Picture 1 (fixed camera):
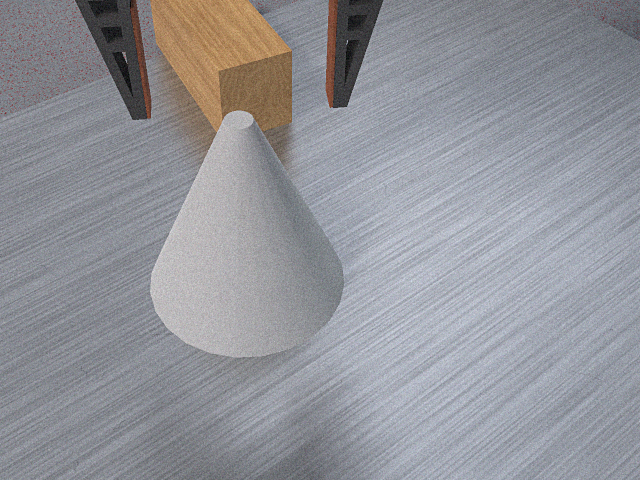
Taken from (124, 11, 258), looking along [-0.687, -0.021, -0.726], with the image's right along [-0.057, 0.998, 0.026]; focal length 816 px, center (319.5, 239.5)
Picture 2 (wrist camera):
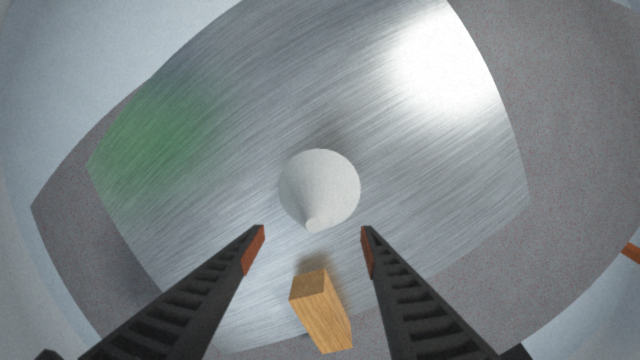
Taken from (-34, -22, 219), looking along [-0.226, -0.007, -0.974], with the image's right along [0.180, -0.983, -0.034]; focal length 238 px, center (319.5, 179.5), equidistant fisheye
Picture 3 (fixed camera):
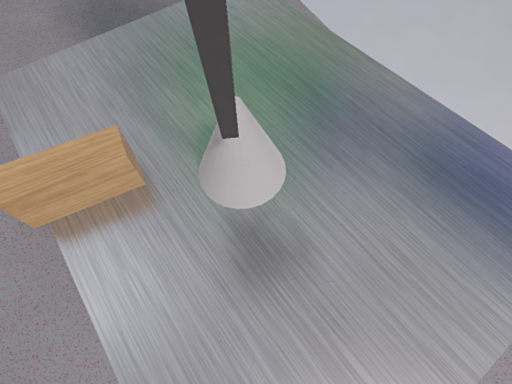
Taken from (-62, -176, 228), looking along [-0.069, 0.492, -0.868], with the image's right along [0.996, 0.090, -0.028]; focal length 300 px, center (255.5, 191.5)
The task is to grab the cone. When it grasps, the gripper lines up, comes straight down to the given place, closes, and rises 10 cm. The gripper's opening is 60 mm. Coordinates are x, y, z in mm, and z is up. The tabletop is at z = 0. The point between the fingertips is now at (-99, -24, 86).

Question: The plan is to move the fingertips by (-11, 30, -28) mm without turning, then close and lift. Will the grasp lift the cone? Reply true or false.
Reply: false

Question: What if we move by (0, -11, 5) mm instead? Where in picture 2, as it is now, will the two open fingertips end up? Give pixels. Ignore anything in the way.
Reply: (279, 238) and (378, 239)

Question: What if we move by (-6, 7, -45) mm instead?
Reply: (268, 213) and (342, 214)

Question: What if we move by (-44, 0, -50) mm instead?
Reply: (274, 251) and (341, 252)

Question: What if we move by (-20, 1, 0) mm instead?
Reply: (260, 257) and (351, 259)

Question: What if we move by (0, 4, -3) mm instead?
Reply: (259, 228) and (353, 230)

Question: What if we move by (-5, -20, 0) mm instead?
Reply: (294, 244) and (388, 244)

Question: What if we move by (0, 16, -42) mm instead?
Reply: (258, 205) and (334, 206)
